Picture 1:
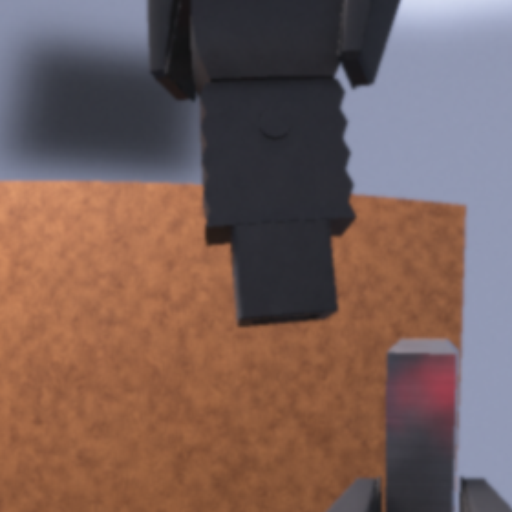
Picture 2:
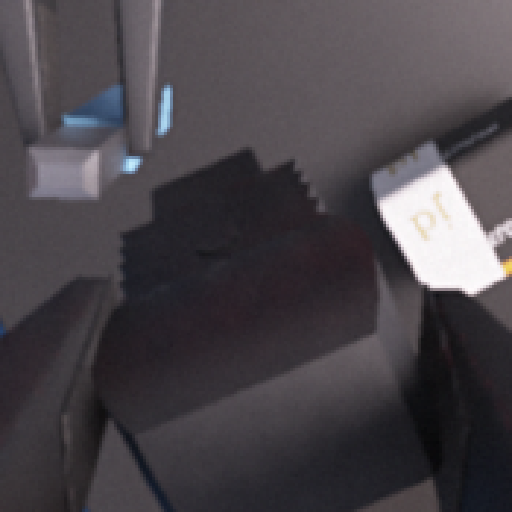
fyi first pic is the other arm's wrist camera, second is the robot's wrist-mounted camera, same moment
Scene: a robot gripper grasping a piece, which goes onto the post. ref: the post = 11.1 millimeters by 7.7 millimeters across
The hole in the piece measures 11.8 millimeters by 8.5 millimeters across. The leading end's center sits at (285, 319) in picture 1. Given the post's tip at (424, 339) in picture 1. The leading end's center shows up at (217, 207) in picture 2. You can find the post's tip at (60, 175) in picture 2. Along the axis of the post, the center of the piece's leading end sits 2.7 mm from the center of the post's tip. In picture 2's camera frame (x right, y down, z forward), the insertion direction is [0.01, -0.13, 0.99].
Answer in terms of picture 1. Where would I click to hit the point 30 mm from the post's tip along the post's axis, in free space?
(427, 156)

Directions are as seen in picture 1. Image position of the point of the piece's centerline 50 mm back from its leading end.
(267, 61)

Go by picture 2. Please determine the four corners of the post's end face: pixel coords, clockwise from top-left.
(37, 162), (82, 164), (82, 188), (37, 187)

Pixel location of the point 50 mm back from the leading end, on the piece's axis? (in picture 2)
(257, 349)

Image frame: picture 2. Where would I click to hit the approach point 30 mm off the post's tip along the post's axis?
(12, 216)

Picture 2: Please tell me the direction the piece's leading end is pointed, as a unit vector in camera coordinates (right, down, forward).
[-0.12, -0.23, 0.97]

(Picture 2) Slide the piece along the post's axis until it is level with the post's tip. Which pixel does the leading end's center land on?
(218, 203)

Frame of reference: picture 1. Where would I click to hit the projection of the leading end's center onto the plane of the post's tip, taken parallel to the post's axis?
(285, 335)

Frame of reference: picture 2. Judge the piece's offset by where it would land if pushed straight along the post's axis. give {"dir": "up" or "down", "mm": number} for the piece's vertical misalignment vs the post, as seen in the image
{"dir": "down", "mm": 4}

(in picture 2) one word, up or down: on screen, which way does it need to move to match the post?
up

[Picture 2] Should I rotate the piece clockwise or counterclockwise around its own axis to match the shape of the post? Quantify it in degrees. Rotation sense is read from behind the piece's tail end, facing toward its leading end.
clockwise, 24 deg

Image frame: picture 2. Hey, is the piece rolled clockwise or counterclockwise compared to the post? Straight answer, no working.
counterclockwise

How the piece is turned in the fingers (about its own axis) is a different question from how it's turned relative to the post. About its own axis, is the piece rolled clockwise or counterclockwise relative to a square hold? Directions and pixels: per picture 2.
counterclockwise

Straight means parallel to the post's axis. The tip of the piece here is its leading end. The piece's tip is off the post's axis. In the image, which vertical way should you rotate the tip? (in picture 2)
Down

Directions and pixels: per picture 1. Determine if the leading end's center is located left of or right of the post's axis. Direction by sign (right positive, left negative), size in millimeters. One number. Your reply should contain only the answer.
-23

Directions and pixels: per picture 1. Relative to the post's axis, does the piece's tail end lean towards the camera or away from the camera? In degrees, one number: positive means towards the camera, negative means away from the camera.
-7

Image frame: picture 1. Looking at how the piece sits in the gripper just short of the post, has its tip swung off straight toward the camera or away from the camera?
Its tip has swung 7° toward the camera.
